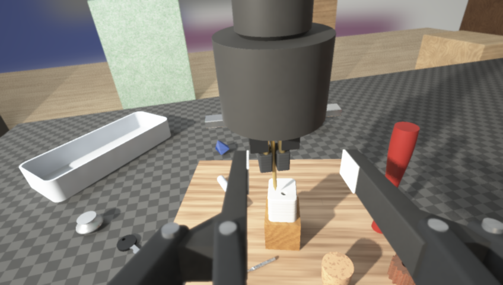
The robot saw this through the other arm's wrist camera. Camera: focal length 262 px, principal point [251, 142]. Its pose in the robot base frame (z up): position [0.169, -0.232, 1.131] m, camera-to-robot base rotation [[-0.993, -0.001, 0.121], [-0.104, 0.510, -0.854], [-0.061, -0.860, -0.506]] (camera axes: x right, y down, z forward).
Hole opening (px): [283, 193]
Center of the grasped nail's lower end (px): [275, 190]
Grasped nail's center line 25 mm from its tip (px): [274, 169]
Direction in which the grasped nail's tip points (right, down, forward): [0.09, 0.86, 0.51]
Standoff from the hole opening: 4 mm
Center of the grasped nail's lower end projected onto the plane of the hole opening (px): [275, 193]
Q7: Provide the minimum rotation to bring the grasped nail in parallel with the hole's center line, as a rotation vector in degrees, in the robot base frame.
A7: [0, -2, 0]
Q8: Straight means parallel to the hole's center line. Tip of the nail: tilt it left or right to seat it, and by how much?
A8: Left by 2°
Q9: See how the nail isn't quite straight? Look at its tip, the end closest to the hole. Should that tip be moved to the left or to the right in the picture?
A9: Left
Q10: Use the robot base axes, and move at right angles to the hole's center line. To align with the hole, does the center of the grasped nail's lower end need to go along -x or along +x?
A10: -x
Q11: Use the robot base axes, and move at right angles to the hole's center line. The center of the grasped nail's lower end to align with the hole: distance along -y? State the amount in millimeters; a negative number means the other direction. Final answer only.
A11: 1
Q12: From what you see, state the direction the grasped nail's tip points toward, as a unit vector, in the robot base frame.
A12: [-0.03, -0.01, -1.00]
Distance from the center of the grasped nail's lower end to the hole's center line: 8 mm
